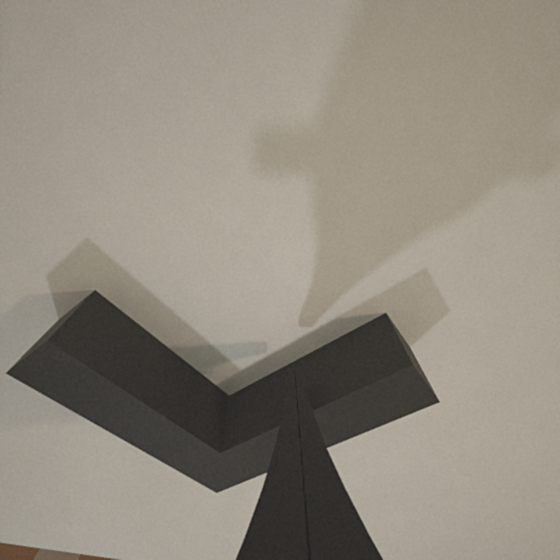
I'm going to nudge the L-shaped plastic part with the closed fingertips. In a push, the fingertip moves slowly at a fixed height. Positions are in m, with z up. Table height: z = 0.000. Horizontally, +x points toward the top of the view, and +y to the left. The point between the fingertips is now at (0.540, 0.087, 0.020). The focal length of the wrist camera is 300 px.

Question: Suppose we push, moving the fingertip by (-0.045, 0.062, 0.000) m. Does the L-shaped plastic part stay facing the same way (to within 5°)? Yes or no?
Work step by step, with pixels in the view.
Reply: The push goes from (294, 373) to (174, 434).
In the view, it goes mostly left.
The center of mass is at (233, 400). Projected to the push's height, it's at (232, 405).
The push's line passes through the center of mass.
Pushing left, through the center of mass, slides it with almost no turn.
Answer: Yes

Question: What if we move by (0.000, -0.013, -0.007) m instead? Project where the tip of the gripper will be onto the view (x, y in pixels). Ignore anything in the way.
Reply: (320, 362)
